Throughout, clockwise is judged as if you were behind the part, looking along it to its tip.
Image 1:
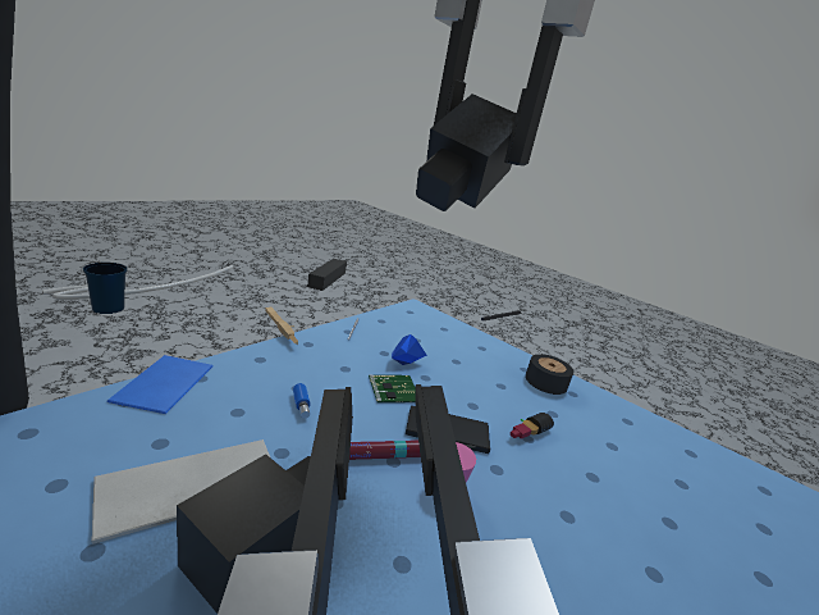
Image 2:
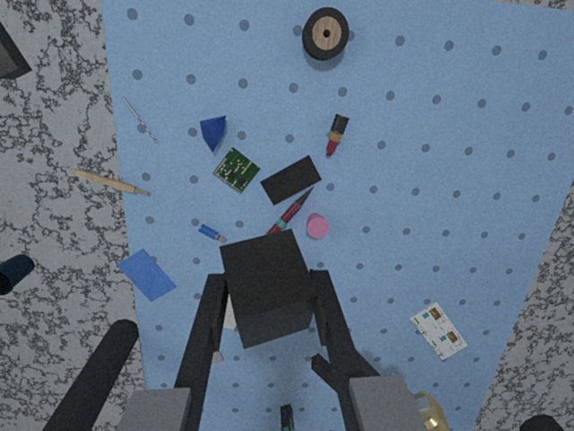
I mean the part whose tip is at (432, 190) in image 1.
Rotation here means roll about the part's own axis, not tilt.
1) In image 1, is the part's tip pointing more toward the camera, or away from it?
Toward
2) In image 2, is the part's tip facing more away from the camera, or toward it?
Away
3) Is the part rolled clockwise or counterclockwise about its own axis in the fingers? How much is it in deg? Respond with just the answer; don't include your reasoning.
Counterclockwise, 15 degrees
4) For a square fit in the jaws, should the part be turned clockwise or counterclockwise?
Clockwise
